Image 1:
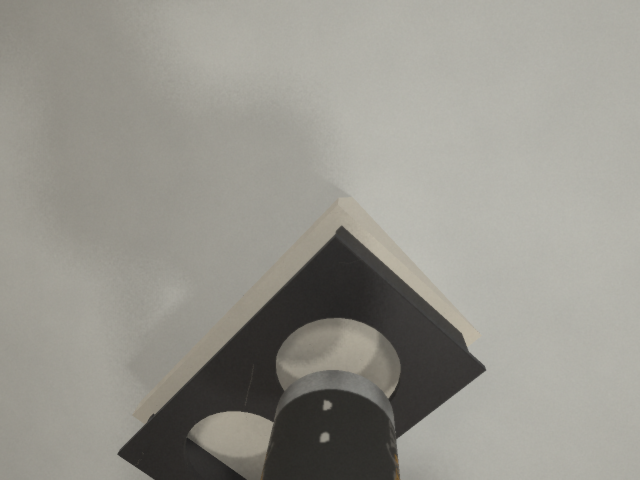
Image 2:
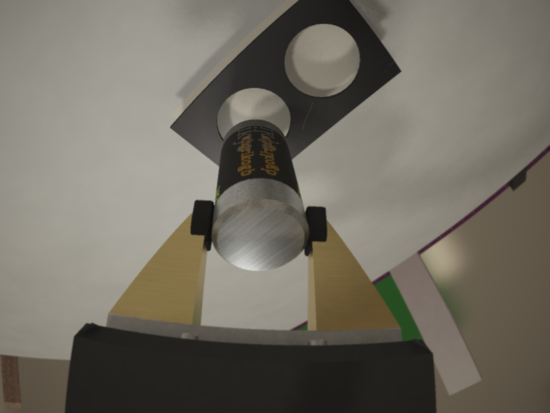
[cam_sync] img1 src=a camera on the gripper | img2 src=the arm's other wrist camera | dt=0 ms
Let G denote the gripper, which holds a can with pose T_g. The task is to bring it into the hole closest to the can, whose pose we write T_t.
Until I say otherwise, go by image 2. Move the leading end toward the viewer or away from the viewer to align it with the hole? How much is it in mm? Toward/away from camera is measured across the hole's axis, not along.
3 mm toward

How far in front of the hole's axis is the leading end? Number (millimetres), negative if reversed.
-3

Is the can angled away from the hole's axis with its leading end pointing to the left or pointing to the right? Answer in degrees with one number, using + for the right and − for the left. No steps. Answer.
-0.2
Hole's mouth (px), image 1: (337, 373)
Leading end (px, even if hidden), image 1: (334, 414)
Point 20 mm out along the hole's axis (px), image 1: (335, 412)
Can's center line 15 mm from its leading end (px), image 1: (332, 452)
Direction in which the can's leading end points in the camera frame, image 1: [0.06, -0.37, 0.93]
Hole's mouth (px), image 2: (254, 123)
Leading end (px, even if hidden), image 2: (254, 148)
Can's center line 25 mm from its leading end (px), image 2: (256, 173)
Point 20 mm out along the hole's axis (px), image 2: (254, 138)
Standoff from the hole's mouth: 25 mm
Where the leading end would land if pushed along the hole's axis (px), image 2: (253, 128)
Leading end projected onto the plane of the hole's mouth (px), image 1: (337, 365)
